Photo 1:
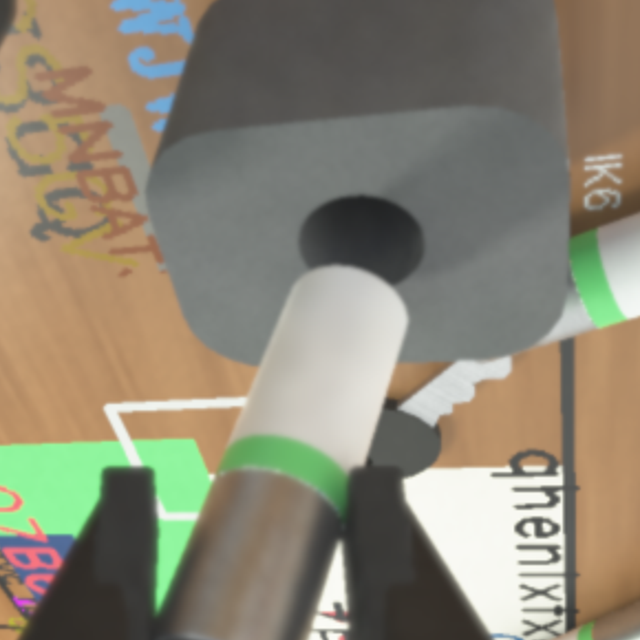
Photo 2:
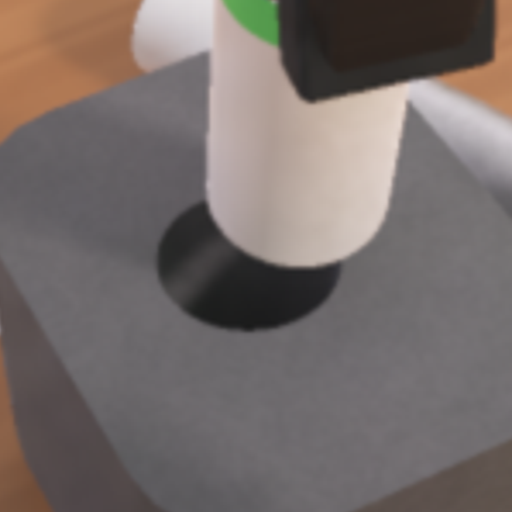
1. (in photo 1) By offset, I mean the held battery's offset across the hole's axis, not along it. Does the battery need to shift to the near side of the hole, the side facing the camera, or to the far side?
near
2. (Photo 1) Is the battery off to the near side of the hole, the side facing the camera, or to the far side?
far
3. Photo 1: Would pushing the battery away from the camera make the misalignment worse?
Yes
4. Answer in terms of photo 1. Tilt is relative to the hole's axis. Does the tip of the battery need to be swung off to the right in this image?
No.
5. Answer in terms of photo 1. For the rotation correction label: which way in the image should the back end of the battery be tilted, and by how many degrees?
Right, 10°
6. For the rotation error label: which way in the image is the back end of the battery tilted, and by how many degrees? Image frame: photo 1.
Left, 10°
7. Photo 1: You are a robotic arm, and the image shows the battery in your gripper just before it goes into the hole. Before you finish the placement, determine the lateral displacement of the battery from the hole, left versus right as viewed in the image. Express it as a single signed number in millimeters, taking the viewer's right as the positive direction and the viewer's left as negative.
-0.6 mm
